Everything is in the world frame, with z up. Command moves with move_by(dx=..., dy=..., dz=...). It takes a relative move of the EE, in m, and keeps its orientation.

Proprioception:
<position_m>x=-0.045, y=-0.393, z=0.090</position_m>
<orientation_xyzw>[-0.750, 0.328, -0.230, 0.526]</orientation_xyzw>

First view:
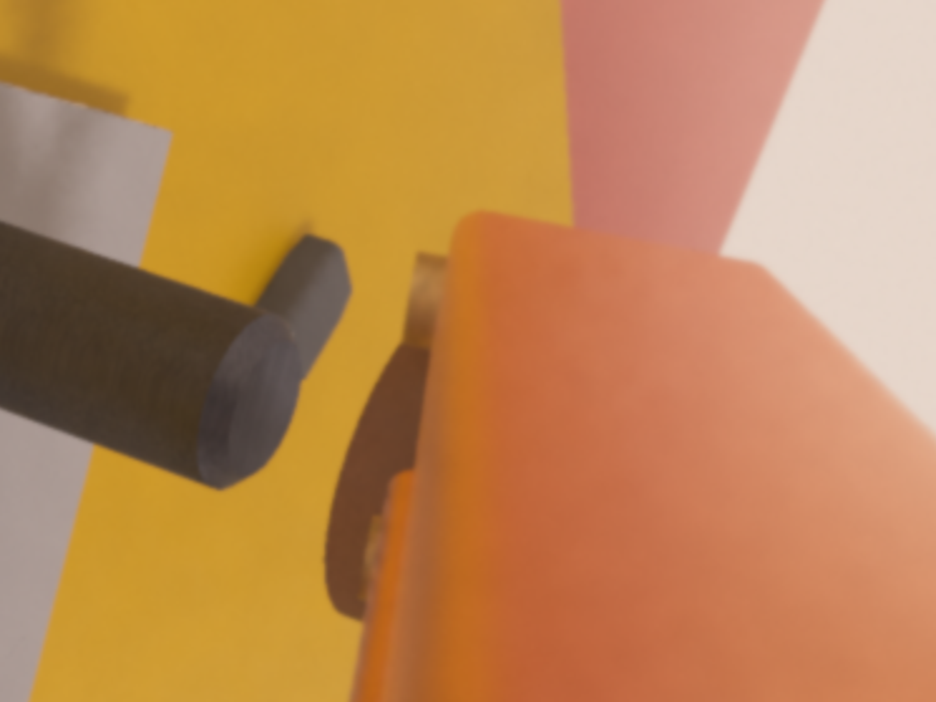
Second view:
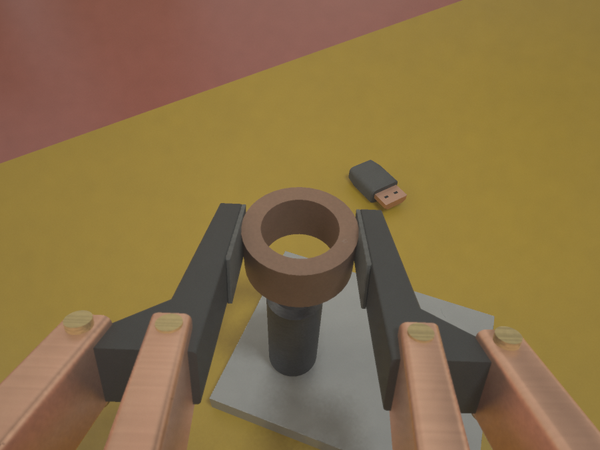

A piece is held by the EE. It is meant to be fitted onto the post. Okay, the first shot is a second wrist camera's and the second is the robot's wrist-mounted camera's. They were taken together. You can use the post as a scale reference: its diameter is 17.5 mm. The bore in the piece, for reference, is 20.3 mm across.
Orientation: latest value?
[-0.750, 0.328, -0.230, 0.526]

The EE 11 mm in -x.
move_by(dx=-0.011, dy=0.000, dz=0.000)

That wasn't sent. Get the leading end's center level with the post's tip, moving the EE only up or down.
move_by(dx=0.000, dy=0.000, dz=-0.014)
